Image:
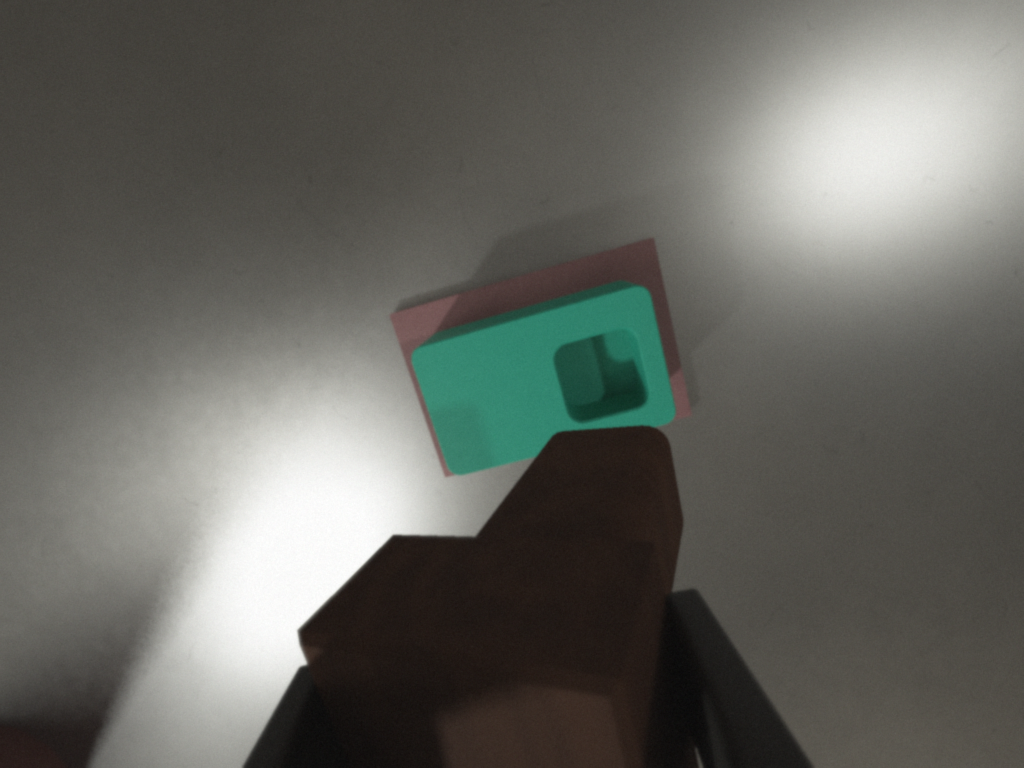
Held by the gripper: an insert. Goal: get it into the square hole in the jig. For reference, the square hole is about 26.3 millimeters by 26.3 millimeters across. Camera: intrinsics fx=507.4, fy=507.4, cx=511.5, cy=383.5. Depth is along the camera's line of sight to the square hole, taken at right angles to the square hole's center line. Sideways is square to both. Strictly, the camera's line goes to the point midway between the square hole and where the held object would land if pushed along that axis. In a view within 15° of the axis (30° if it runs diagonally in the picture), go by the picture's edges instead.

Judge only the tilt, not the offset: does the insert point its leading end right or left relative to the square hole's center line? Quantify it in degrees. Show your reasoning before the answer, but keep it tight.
Leading end at (613, 484)
50 mm back along its center line: (527, 683)
If it were straight, that would be at (679, 674)
The difference has a component of 148.1 px left
At about 8.16 px/mm, that's 148.1 / 8.16 = 18.1 mm
Its rear end leans asin(18.1 / 50) = 21° that way, so its leading end points right
Final answer: right, 21°

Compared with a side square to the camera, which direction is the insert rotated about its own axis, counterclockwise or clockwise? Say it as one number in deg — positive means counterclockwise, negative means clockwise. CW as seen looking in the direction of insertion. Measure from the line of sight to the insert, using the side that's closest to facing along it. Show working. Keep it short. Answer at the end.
Across its leading end, its midline runs from (556, 485) to (677, 483)
Square to the camera, that would run from (557, 458) to (673, 512)
So it's rolled about 31° counterclockwise
Final answer: 31

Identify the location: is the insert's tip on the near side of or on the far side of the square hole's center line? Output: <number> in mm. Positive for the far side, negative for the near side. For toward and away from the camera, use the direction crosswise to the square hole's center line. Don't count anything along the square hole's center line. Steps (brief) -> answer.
Leading end at (613, 484), square hole at (602, 376)
Gap along the axis ≈ 57.9 mm
Pushed straight in, it lands at (585, 405)
Its miss has a component of 20.1 px to the far side
Scale that way ≈ 3.02 px/mm
Offset = 20.1 / 3.02 = 6.7 mm
Final answer: 6.7

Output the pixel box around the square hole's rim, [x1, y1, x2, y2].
[551, 325, 652, 425]

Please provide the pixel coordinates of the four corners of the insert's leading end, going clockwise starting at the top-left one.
(543, 432), (666, 423), (687, 539), (568, 536)

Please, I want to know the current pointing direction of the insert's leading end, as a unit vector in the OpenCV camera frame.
[0.39, -0.33, 0.86]

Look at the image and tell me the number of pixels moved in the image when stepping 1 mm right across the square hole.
3.2

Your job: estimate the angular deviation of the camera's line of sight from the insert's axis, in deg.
33°
